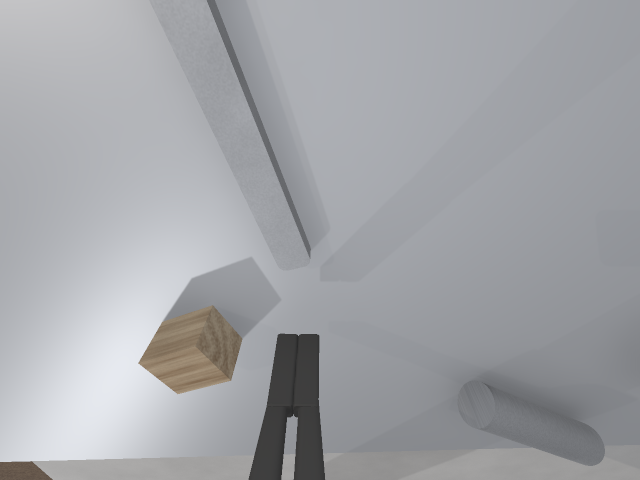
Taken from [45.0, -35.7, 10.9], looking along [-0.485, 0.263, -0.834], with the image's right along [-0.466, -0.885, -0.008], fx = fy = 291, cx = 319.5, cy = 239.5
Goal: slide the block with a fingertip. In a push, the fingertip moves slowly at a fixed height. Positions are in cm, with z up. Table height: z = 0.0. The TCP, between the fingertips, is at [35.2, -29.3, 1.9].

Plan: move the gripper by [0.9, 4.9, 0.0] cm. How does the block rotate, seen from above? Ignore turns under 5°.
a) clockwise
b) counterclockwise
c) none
c

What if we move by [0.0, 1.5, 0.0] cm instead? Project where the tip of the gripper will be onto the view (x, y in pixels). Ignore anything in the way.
[272, 348]

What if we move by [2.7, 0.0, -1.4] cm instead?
[272, 282]
